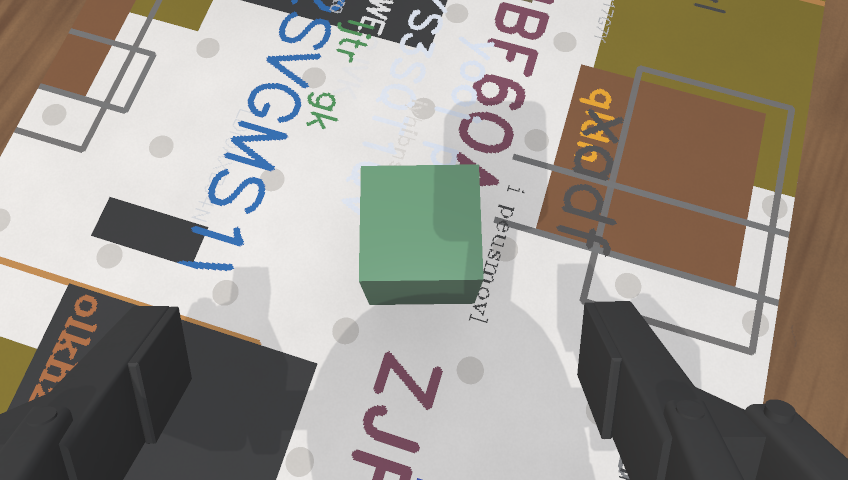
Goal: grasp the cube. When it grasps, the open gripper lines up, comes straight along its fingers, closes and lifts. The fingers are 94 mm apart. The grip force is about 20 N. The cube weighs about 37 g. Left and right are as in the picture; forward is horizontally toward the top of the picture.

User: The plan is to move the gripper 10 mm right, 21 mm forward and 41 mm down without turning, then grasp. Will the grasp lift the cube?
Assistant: Yes.

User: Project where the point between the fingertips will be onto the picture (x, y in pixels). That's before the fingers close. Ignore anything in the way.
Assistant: (423, 292)

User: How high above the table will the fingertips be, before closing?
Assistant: 13 mm

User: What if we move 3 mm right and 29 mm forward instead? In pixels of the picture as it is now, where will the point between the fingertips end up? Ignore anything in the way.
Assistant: (396, 224)

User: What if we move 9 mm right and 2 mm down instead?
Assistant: (421, 342)
